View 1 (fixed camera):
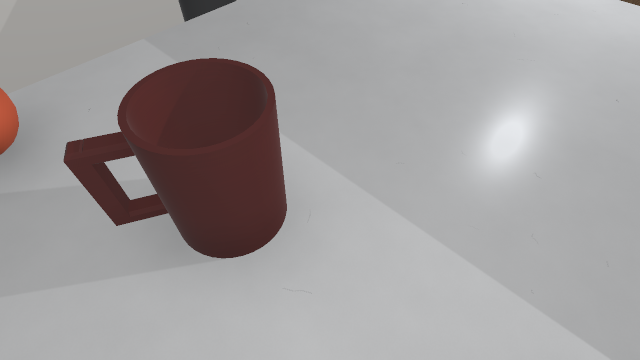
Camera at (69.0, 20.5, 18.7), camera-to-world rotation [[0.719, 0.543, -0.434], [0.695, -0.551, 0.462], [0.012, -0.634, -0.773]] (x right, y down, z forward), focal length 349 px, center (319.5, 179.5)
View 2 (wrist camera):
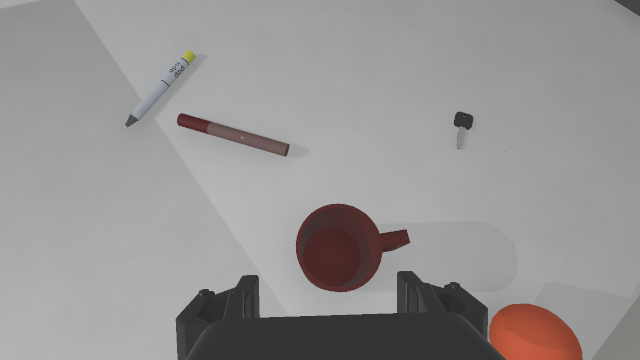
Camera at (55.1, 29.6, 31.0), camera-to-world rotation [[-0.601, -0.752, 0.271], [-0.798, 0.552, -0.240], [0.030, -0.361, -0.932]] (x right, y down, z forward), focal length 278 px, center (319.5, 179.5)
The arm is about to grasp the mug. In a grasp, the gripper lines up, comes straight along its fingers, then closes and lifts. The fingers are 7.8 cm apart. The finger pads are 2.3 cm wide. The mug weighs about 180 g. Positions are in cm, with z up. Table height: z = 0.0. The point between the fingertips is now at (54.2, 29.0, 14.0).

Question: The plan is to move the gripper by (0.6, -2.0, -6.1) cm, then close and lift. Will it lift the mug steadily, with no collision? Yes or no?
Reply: Yes

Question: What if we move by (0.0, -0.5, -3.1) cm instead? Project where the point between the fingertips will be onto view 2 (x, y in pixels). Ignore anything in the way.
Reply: (331, 288)

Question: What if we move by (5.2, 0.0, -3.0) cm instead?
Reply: (281, 231)
